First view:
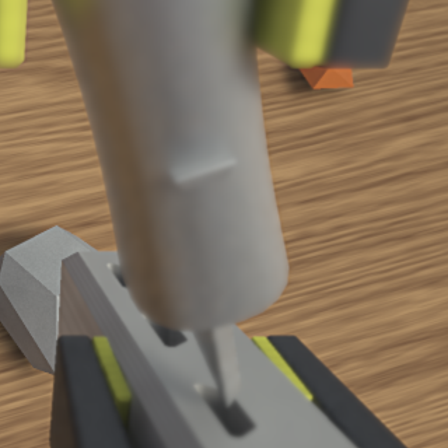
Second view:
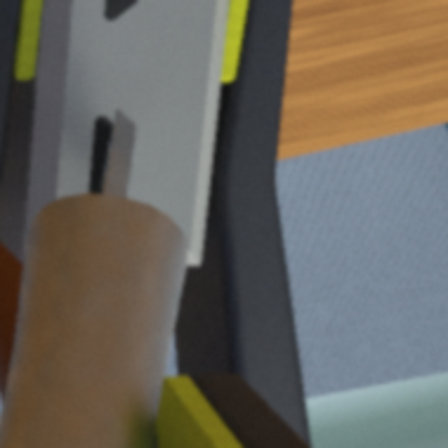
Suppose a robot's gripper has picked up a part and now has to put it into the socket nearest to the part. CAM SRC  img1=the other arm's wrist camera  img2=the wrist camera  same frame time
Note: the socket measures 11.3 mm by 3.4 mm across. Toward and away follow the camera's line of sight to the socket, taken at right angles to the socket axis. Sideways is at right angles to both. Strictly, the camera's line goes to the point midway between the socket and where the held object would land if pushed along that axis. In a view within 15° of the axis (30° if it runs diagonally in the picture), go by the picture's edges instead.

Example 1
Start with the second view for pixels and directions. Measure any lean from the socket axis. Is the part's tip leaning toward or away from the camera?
It's leaning away from the camera.
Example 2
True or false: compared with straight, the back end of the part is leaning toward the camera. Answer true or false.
true
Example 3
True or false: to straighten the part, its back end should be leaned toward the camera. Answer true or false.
false
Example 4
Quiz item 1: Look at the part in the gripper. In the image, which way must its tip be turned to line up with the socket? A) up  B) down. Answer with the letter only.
B
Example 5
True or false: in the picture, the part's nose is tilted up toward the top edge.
True
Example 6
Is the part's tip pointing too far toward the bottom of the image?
No
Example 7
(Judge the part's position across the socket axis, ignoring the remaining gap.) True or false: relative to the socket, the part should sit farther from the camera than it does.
True
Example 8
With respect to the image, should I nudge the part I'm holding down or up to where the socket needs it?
down
